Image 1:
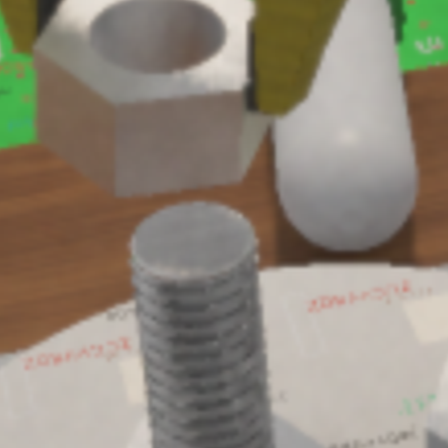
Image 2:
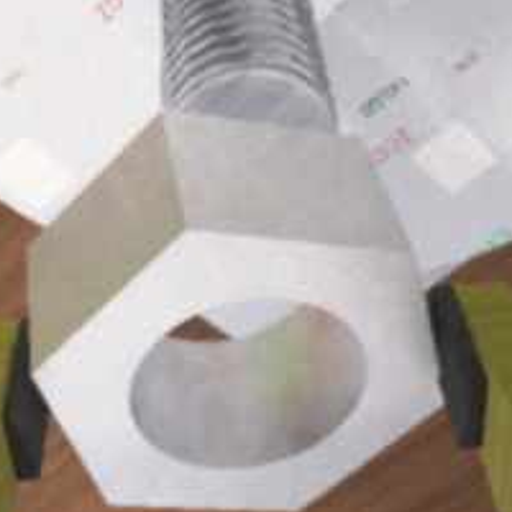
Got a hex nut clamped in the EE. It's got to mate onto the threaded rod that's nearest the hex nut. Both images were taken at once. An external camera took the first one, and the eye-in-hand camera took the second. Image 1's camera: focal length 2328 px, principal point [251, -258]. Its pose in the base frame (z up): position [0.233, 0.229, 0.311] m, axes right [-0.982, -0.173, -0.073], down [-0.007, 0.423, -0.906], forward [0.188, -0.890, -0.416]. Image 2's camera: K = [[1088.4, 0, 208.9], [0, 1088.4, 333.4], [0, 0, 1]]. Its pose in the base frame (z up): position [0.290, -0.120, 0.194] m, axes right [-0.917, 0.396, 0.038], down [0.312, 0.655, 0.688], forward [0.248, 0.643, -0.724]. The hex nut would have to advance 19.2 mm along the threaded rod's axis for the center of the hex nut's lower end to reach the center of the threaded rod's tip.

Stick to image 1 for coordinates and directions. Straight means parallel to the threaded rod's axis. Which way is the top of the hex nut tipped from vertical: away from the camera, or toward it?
toward
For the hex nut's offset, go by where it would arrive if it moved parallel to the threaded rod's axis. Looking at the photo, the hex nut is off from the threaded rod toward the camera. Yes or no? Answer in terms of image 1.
No
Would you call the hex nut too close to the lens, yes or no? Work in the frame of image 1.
No
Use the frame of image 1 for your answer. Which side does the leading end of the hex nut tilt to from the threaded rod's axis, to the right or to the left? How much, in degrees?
Left, 5 deg
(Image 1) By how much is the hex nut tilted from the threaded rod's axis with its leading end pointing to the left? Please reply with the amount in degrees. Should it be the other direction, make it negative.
5
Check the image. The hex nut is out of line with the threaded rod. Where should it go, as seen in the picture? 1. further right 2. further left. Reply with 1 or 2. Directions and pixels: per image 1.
1
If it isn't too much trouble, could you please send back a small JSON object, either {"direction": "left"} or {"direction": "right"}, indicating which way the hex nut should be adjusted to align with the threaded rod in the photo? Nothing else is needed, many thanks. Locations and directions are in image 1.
{"direction": "right"}
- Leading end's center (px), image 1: [157, 125]
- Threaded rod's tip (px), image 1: [192, 237]
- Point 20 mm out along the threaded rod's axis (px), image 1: [180, 128]
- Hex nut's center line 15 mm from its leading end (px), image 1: [157, 43]
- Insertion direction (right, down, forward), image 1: [0.07, 0.91, 0.42]
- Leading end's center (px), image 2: [219, 264]
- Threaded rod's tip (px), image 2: [251, 149]
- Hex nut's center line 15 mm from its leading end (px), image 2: [245, 373]
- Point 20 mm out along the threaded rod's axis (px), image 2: [264, 267]
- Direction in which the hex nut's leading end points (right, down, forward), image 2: [-0.15, -0.68, 0.72]
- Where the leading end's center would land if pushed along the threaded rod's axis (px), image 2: [211, 151]
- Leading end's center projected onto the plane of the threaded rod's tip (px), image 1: [168, 229]
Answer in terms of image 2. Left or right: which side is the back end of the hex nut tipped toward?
Right
